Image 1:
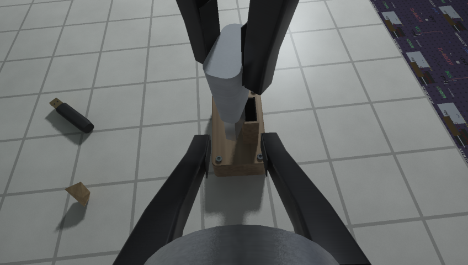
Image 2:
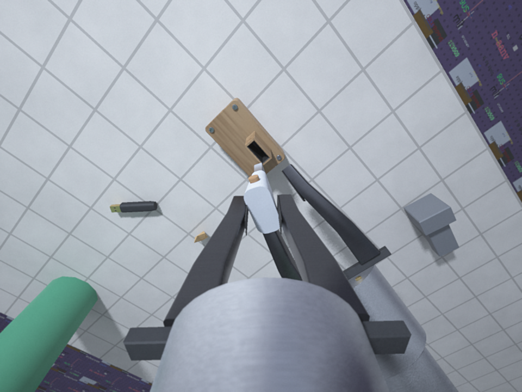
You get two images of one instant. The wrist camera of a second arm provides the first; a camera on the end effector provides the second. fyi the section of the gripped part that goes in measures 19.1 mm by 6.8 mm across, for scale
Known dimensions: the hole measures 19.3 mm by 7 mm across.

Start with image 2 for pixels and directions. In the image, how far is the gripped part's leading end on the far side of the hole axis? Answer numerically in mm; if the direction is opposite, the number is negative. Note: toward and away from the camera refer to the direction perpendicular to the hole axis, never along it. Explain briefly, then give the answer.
Image 2: tip at (261, 173), hole at (258, 152)
Image 1: tip at (235, 129), hole at (250, 109)
Let g be the gap along the axis, d the offset away from image 2's camera, and s the offset to the right in image 2
s ≈ 2.5 mm
In image 2 it looks 18.4 mm out along the axis: 0.28 g + 0.96 d - 0.02 s = 18.4
In image 1 it looks -13.4 mm out along the axis: 0.6 g - 0.65 d - 0.47 s = -13.4
Solving: g = 0.3 mm, d = 19.1 mm
=> +19.1
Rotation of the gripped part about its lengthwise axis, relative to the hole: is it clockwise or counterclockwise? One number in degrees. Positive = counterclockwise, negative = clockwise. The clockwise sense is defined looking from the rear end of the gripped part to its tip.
-22
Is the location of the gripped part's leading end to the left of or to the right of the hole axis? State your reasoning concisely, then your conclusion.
Tip at (261, 173), hole at (258, 152)
Gap along the axis ≈ 0.4 mm
Pushed straight in, it lands at (261, 172)
Its miss has a component of 2.8 px right
Scale that way ≈ 1.13 px/mm
Offset = 2.8 / 1.13 = 2.5 mm
=> right
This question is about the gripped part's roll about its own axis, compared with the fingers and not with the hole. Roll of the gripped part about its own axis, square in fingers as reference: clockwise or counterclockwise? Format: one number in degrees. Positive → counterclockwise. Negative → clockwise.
+18
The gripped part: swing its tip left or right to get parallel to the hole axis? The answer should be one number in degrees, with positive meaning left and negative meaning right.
0
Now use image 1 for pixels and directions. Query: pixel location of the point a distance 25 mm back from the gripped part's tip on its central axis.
(234, 106)
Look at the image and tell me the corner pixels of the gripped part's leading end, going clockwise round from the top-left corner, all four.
(235, 117), (244, 119), (236, 141), (226, 139)
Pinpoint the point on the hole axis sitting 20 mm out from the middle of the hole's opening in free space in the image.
(250, 90)
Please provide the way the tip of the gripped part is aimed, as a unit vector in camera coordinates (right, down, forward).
[0.04, 0.51, 0.86]
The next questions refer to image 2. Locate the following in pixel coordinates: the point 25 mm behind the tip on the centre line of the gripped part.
(262, 184)
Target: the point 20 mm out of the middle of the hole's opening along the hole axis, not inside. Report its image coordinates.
(258, 159)
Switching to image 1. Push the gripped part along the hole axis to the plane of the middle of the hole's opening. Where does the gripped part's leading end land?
(235, 129)
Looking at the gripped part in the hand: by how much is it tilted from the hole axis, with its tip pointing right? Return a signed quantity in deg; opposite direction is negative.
0
